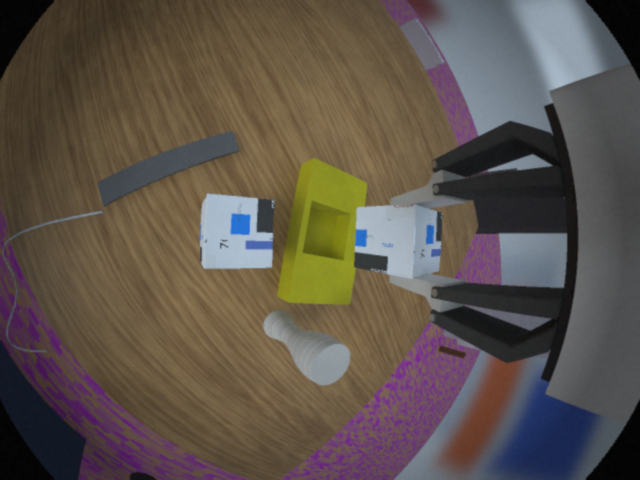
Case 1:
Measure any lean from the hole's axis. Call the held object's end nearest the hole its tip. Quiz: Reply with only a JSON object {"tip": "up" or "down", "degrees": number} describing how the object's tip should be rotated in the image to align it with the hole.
{"tip": "down", "degrees": 3}
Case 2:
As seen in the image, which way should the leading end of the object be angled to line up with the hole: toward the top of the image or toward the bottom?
bottom
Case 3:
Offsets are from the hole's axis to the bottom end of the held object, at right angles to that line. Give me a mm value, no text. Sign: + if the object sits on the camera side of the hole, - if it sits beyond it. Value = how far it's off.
-16.7
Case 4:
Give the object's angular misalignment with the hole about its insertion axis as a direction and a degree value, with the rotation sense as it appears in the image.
anticlockwise 10 deg
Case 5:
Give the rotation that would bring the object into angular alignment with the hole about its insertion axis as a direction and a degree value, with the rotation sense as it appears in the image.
clockwise 10 deg
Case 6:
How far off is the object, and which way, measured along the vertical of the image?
6.2 mm toward the bottom
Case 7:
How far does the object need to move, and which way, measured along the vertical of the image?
6.2 mm toward the top
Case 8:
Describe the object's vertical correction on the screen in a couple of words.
Move it up
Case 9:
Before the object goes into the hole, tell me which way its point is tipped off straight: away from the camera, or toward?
Toward
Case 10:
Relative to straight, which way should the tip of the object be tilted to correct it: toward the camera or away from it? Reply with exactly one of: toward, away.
away
